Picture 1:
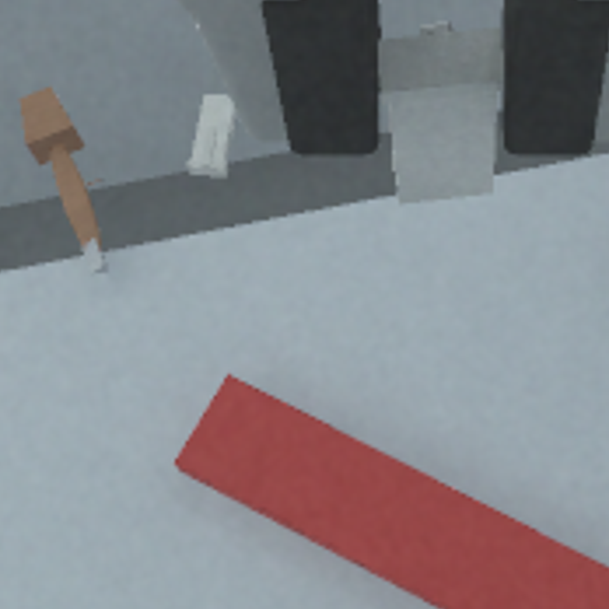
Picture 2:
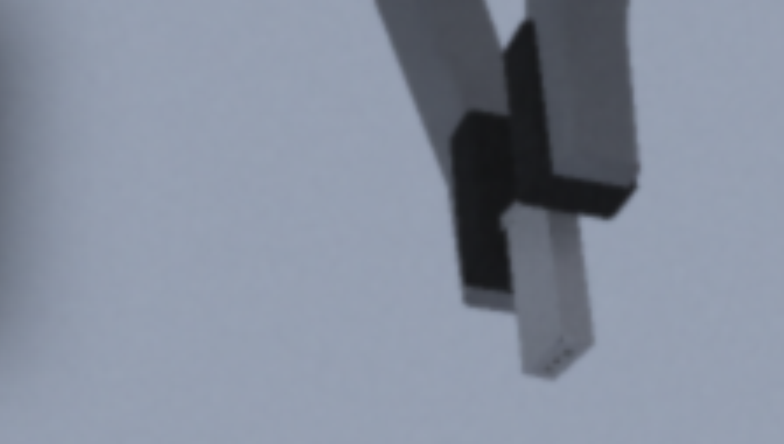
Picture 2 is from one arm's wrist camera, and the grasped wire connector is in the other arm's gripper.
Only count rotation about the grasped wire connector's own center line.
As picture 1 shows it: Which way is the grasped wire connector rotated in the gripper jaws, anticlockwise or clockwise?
Anticlockwise
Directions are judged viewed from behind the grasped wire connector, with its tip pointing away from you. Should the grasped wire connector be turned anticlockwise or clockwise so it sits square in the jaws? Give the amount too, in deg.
Clockwise, 7 degrees
